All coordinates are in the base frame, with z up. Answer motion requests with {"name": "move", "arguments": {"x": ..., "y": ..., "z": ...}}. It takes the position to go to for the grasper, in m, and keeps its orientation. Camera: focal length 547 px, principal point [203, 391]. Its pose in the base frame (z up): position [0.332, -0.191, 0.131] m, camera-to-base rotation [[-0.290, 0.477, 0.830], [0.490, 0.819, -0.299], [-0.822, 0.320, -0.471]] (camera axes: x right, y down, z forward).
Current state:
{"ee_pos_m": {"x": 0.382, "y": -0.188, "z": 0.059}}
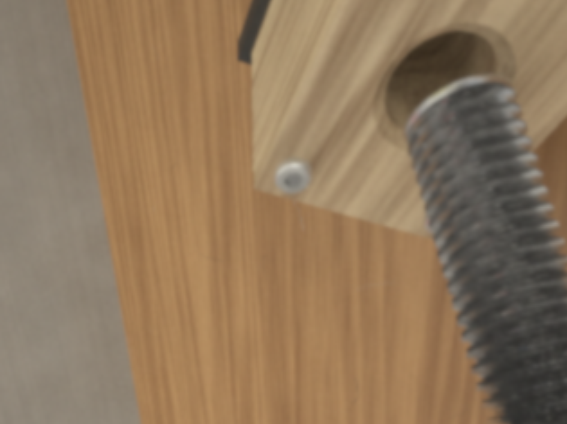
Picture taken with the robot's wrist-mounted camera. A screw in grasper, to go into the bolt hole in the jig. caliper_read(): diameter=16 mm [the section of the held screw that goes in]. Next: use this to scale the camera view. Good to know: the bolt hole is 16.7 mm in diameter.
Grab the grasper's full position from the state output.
{"x": 0.382, "y": -0.188, "z": 0.059}
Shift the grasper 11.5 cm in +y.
{"name": "move", "arguments": {"x": 0.382, "y": -0.073, "z": 0.059}}
